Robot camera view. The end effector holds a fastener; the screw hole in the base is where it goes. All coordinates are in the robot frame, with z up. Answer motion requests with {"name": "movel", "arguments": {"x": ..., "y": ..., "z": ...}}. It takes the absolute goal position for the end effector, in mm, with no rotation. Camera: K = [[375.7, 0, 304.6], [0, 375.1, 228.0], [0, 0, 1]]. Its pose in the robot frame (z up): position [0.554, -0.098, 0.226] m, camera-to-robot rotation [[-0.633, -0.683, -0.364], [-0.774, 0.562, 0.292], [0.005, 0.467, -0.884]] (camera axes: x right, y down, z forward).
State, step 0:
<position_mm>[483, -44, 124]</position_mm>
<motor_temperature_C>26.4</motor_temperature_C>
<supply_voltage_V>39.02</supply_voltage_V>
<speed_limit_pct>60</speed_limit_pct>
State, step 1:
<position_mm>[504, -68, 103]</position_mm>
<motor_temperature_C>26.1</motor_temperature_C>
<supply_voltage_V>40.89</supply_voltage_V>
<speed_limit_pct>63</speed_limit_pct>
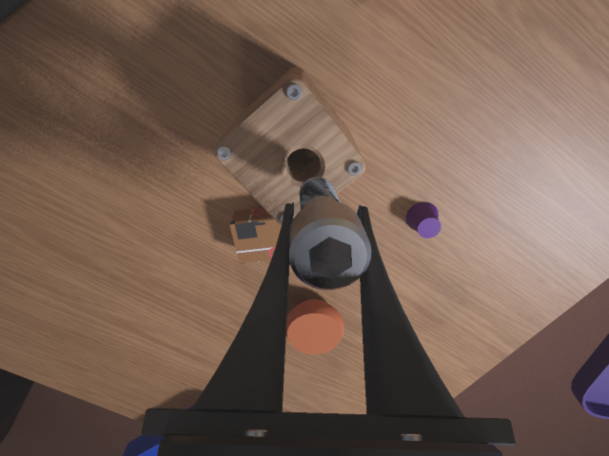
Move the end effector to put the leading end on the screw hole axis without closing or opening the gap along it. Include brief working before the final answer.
Now at [504, -68, 103]
Move by [9, 1, 0]
x: 504 + 9 = 513
y: -68 + 1 = -67
z: 103 + 0 = 103
Answer: {"name": "movel", "arguments": {"x": 513, "y": -67, "z": 103}}
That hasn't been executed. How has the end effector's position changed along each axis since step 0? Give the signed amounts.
[21, -24, -21]
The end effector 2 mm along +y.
{"name": "movel", "arguments": {"x": 504, "y": -66, "z": 103}}
